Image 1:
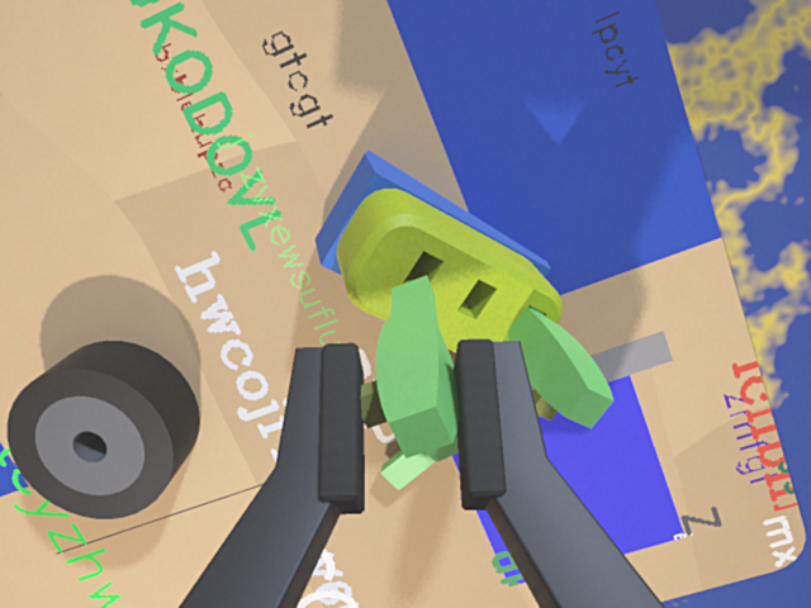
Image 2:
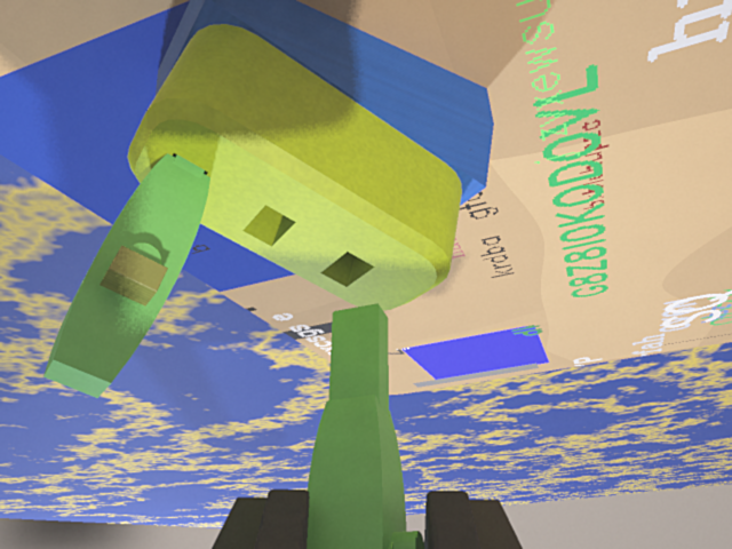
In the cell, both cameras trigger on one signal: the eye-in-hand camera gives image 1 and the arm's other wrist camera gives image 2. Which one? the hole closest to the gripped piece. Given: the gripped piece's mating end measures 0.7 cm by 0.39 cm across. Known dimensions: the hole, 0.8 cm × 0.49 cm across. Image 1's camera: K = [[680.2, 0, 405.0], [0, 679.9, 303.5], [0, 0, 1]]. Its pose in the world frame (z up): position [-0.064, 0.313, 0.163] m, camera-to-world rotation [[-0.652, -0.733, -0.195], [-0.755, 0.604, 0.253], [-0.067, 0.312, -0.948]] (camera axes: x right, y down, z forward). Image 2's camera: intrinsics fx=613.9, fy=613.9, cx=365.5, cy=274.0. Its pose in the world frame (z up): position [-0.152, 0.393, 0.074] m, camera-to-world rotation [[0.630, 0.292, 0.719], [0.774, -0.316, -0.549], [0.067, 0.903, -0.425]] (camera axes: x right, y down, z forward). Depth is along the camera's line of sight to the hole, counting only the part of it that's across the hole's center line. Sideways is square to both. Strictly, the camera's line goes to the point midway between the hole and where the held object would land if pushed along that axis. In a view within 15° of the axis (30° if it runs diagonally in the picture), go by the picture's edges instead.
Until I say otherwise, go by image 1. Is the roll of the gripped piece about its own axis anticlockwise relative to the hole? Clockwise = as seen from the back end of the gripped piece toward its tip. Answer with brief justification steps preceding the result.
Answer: Across its tip, its midline runs from (395, 296) to (430, 283)
Matched to the hole, that would run from (403, 304) to (423, 275)
So it's rolled about 36° clockwise
=> no
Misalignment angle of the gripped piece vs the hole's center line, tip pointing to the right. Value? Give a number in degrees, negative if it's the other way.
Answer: 9
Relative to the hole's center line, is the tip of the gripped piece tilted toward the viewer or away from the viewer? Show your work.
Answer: Tip at (412, 290)
30 mm back along its center line: (417, 375)
If it were straight, that would be at (456, 379)
The difference has a component of 19.2 px toward the viewer
At about 5.5 px/mm, that's 19.2 / 5.5 = 3.5 mm
Its back end leans asin(3.5 / 30) = 7° that way, so its tip points away from the viewer
=> away
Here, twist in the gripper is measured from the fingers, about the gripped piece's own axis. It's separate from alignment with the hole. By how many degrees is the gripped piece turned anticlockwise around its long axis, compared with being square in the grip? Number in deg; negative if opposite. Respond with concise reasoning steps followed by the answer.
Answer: Across its tip, its midline runs from (395, 296) to (430, 283)
Square in the fingers, that would run from (394, 291) to (431, 289)
So it's rolled about 20° anticlockwise
=> 20
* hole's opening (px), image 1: (422, 272)
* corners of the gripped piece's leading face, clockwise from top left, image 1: (391, 288), (426, 274), (434, 292), (399, 305)
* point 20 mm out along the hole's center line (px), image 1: (449, 321)
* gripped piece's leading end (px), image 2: (360, 313)
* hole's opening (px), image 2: (347, 270)
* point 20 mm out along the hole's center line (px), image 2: (314, 390)
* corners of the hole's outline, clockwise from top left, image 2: (320, 273), (347, 251), (374, 266), (346, 287)
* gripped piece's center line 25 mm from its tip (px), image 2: (357, 494)
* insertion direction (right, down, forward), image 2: [0.20, -0.80, 0.57]
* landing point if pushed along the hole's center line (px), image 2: (370, 274)
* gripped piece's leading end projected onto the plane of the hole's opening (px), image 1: (405, 274)
